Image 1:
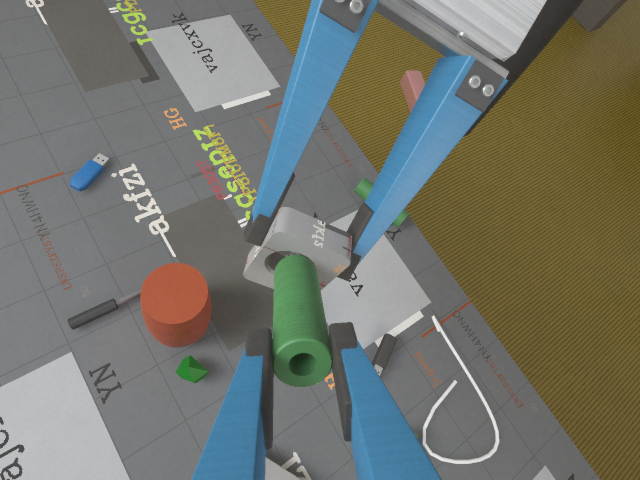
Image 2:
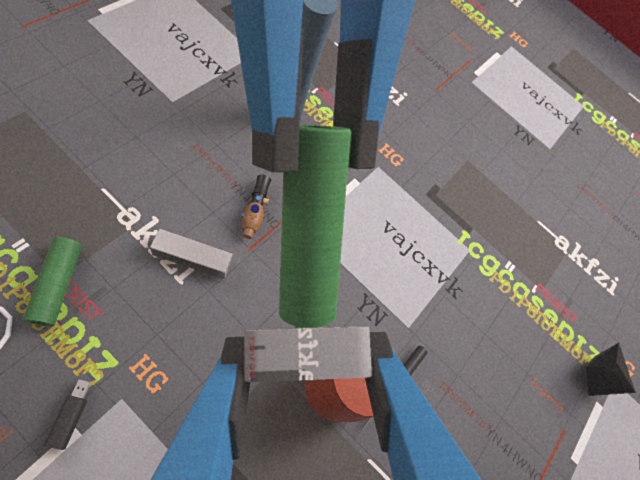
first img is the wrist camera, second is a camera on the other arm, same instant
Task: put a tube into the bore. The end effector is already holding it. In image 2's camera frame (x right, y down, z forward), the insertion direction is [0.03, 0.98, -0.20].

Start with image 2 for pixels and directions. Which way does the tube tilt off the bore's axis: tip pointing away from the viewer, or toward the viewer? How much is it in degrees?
30° away
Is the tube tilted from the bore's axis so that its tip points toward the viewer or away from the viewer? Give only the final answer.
Away
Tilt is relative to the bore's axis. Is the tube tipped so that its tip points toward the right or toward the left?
Its tip points toward the left.
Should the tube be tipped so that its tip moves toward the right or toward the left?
Its tip should move toward the right.
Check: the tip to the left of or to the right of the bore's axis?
Left
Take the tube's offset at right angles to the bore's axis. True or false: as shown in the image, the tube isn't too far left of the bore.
False
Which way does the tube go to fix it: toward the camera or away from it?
Away from the camera, 3 mm.
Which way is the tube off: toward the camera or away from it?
Toward the camera, 3 mm.
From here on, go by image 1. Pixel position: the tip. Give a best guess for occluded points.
(295, 274)
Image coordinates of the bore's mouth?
(290, 266)
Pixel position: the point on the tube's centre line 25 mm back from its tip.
(297, 300)
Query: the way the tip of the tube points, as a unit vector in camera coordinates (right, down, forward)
[-0.09, -0.39, 0.91]
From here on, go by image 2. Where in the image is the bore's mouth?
(314, 328)
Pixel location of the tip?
(307, 313)
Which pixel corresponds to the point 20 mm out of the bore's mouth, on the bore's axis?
(312, 276)
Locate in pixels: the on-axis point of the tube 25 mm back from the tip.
(311, 251)
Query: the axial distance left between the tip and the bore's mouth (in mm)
6
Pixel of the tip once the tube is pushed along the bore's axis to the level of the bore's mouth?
(308, 328)
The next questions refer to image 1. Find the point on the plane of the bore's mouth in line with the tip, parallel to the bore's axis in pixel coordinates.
(297, 265)
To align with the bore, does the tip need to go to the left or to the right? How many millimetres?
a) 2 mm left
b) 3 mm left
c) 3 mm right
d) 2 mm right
b
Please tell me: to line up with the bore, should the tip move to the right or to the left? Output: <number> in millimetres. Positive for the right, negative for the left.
-3
